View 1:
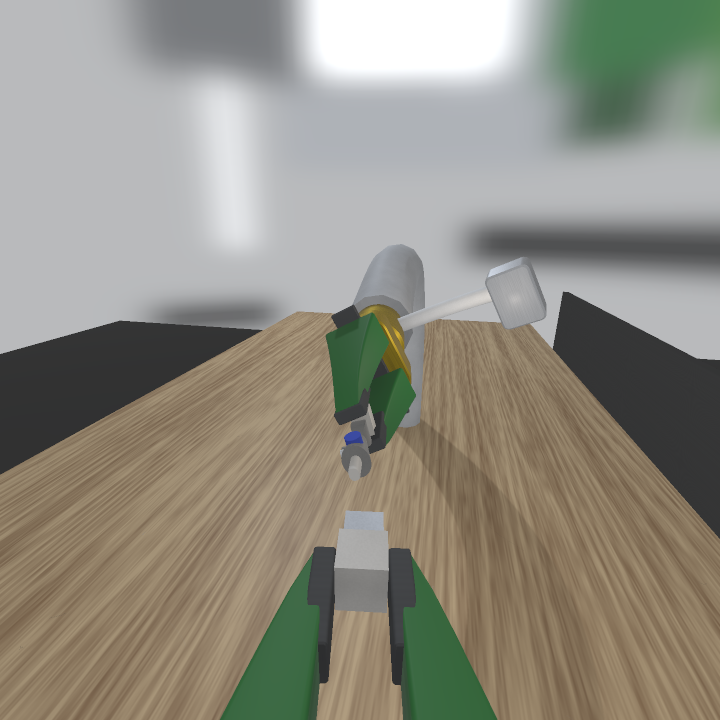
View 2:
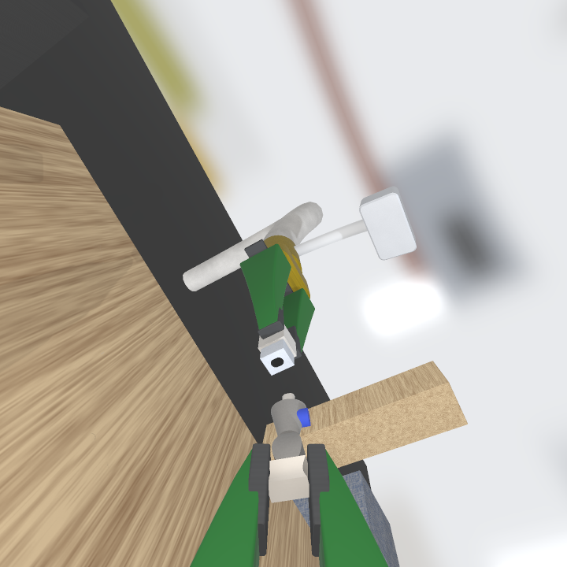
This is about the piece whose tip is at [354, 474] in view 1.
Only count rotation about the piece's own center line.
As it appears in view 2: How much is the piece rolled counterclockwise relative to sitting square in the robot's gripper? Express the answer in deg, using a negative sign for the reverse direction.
13
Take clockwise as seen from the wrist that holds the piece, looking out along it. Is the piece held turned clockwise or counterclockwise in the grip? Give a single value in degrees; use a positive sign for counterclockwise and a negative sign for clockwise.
13
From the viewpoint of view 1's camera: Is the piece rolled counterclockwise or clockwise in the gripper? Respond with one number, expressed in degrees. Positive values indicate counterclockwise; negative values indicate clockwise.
-13
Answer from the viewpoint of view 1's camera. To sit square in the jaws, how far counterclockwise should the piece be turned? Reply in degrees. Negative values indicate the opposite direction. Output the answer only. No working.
13
